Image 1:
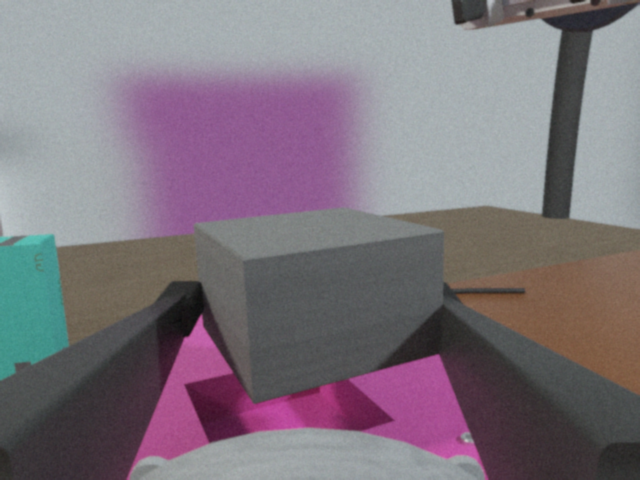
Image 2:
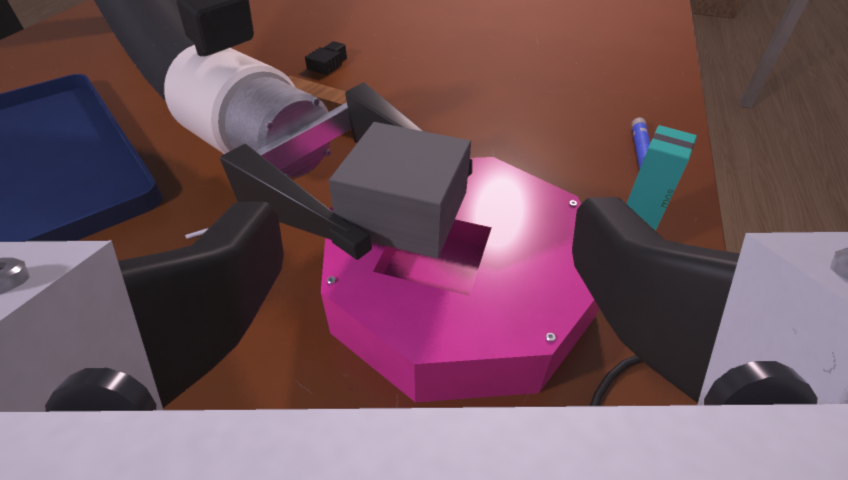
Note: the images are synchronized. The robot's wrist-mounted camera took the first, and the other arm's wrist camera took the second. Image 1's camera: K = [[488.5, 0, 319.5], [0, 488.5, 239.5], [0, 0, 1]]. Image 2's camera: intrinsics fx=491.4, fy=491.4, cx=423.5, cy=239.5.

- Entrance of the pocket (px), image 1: [281, 400]
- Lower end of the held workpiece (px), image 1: [312, 340]
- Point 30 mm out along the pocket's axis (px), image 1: [278, 317]
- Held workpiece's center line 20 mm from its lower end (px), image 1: [309, 277]
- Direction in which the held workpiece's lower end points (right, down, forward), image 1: [0.04, 0.98, 0.20]
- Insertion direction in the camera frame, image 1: [0.02, 0.98, 0.20]
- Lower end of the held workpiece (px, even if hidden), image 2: [404, 212]
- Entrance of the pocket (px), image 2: [435, 248]
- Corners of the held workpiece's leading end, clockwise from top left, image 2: [377, 174], [465, 193], [437, 258], [338, 233]
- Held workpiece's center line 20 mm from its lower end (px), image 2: [404, 183]
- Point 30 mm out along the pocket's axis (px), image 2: [436, 209]
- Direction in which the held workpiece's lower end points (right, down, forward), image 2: [-0.01, 0.71, 0.70]
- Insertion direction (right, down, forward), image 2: [0.00, 0.70, 0.71]
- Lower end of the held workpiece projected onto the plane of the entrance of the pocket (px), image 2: [405, 247]
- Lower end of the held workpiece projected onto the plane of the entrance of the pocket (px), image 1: [313, 421]

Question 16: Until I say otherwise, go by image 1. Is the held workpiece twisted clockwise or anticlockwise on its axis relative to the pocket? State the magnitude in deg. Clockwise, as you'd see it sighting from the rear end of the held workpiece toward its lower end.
0°

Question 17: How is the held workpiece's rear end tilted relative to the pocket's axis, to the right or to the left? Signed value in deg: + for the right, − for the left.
-1

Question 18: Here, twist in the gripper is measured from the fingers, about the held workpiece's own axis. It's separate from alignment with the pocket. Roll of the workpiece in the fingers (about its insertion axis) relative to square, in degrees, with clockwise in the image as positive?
-24°

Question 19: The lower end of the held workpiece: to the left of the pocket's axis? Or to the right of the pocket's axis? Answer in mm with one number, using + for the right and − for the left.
10.5

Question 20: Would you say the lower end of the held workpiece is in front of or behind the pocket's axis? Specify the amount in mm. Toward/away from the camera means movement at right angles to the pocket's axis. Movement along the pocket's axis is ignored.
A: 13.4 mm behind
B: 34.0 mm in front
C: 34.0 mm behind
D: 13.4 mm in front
D

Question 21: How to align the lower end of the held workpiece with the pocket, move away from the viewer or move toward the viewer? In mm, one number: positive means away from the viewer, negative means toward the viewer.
13.4
